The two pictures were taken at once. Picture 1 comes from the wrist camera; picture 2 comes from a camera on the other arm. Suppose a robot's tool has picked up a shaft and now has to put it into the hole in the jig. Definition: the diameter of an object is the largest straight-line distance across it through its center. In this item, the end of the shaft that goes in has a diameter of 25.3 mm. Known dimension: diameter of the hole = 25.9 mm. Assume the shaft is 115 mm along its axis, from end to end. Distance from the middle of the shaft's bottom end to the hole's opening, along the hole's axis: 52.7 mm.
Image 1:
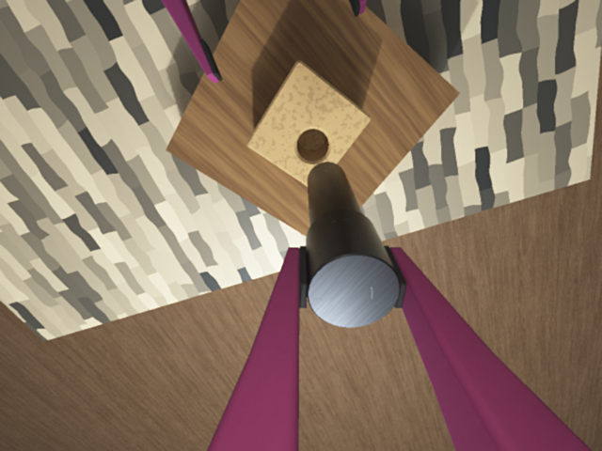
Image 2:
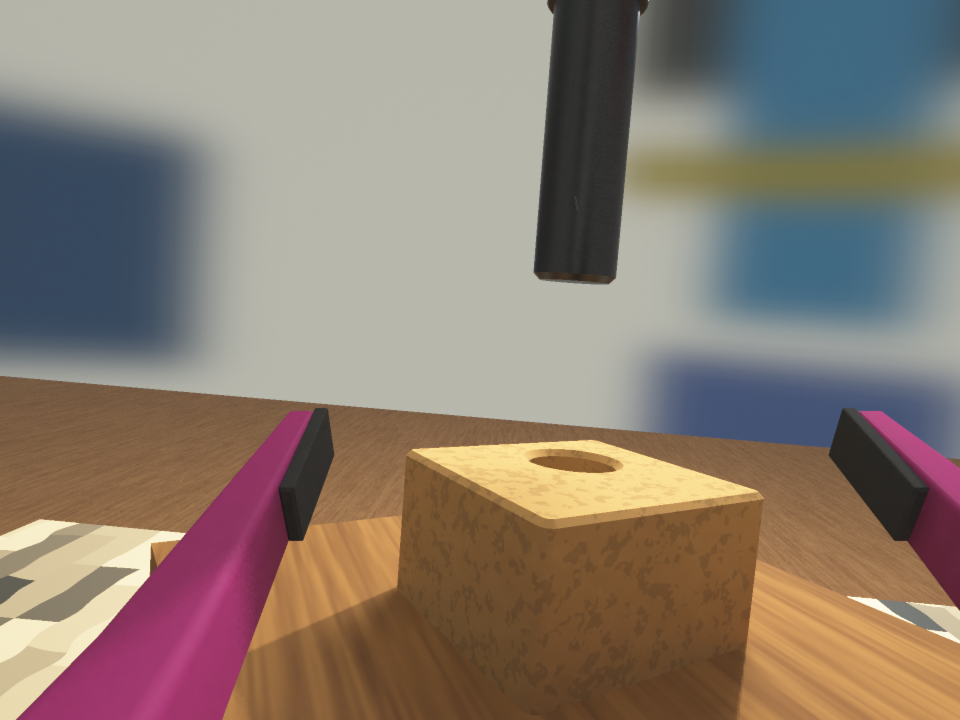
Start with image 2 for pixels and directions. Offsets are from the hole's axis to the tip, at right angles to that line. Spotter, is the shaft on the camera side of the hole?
No
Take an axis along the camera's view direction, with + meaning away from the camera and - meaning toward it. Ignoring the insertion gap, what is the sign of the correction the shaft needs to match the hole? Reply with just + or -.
-
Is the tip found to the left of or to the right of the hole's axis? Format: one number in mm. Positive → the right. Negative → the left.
-4.4
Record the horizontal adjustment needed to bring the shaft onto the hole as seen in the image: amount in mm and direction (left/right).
4.4 mm right
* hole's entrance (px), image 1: (312, 146)
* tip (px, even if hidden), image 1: (326, 180)
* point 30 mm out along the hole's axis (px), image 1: (314, 155)
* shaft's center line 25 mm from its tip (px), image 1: (329, 193)
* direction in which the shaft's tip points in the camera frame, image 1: [0.00, -0.45, 0.89]
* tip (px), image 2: (573, 281)
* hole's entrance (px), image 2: (572, 459)
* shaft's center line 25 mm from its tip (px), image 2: (580, 199)
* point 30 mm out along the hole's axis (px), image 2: (581, 358)
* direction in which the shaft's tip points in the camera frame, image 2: [-0.07, 0.99, 0.10]
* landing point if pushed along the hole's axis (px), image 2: (558, 450)
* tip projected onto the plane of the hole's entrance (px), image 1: (321, 158)
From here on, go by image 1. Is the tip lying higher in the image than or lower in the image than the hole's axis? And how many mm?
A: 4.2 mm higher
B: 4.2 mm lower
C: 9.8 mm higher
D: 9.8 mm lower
D
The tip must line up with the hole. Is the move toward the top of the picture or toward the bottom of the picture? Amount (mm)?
up, 9.8 mm
